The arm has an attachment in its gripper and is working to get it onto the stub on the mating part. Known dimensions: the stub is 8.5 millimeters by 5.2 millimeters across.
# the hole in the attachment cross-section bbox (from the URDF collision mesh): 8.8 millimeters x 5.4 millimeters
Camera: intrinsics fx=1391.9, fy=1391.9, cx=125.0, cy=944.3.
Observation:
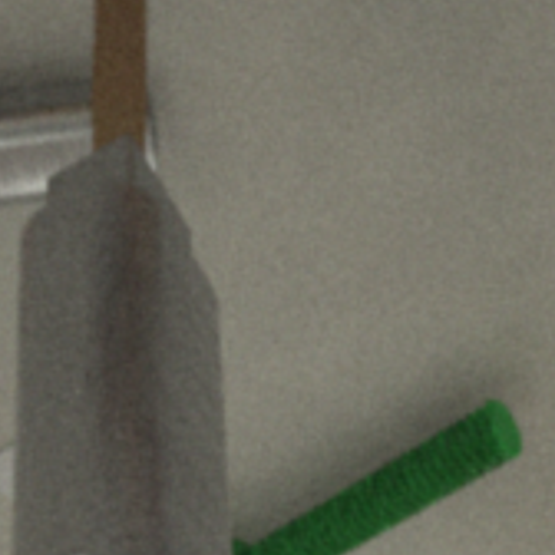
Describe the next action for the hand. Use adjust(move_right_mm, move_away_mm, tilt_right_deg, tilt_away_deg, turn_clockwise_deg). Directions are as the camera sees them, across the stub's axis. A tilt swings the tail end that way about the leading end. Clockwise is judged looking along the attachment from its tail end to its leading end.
adjust(-0.3, -1.6, -1, 0, 30)

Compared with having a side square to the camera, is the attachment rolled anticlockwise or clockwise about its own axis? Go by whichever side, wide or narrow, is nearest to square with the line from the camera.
anticlockwise

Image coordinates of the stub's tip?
(119, 147)

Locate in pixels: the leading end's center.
(120, 206)

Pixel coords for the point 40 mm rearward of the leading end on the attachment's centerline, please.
(125, 536)

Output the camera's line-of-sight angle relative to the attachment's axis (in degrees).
38°

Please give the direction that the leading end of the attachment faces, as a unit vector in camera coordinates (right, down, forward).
[-0.01, -0.91, 0.40]

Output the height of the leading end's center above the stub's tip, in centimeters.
0.6 cm

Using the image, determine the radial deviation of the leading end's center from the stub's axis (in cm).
0.2 cm
